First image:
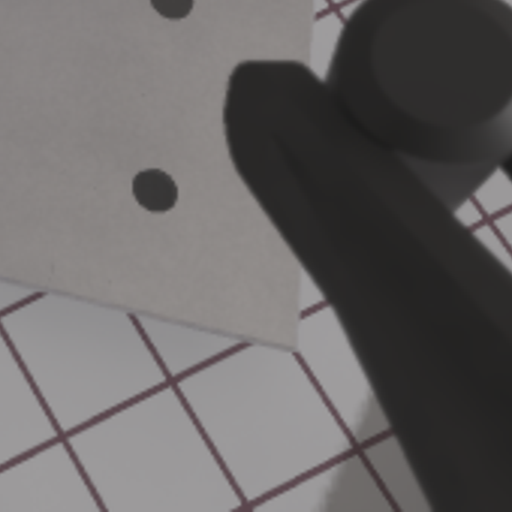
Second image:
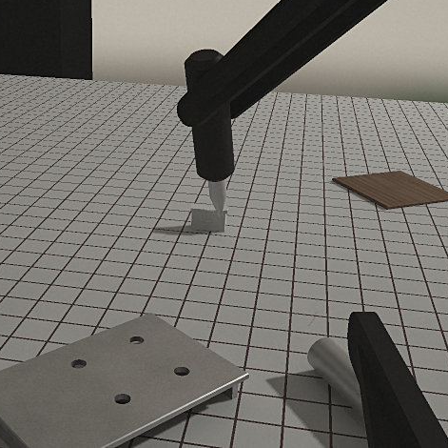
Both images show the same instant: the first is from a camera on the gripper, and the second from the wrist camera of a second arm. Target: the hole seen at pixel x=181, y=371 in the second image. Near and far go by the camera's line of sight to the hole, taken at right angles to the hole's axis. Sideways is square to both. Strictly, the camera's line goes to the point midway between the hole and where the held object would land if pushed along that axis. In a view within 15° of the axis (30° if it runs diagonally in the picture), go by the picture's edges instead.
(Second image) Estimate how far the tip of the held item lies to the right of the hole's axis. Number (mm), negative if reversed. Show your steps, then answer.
Leading end at (220, 216), hole at (181, 371)
Gap along the axis ≈ 68.4 mm
Pushed straight in, it lands at (210, 388)
Its miss has a component of 30.0 px right
Scale that way ≈ 2.64 px/mm
Offset = 30.0 / 2.64 = 11.4 mm
=> 11.4

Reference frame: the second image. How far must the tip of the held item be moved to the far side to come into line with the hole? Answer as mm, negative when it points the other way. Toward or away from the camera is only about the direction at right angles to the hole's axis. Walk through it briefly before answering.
The second image: leading end at (220, 216), hole at (181, 371)
The first image: leading end at (359, 202), hole at (154, 190)
Let g be the gap along the axis, d the offset away from the second image's camera, and s the offset to the right in the second image
s ≈ 11.3 mm
In the second image it looks 51.4 mm out along the axis: 0.83 g + 0.55 d - 0.01 s = 51.4
In the first image it looks 14.4 mm out along the axis: 0.35 g + 0.94 d = 14.4
Solving: g = 68.9 mm, d = -10.3 mm
=> 10.3

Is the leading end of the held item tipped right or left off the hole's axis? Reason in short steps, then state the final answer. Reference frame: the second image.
Leading end at (220, 216)
50 mm back along its center line: (207, 82)
If it were straight, that would be at (228, 69)
The difference has a component of 20.8 px left
At about 3.25 px/mm, that's 20.8 / 3.25 = 6.4 mm
Its rear end leans asin(6.4 / 50) = 7° that way, so its leading end points right
=> right

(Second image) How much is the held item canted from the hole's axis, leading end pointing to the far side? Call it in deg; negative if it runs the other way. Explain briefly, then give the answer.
If it were straight, the held item would be seen about 69° from end-on
It's seen about 54° from end-on
Its rear end leans 69 - 54 = 15° to the near side, so its leading end points to the far side
=> 15

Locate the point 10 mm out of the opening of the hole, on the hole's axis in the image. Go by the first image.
(176, 174)

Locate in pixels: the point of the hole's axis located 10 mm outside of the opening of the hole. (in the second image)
(182, 348)

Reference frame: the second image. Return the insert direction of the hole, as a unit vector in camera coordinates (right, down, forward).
[-0.03, 0.94, 0.33]

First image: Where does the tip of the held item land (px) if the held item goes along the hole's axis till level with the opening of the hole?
(155, 301)

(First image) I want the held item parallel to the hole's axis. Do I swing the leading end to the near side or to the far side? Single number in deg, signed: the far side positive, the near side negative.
-16

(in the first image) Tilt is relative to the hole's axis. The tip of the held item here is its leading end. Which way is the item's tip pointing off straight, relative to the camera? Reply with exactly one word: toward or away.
away
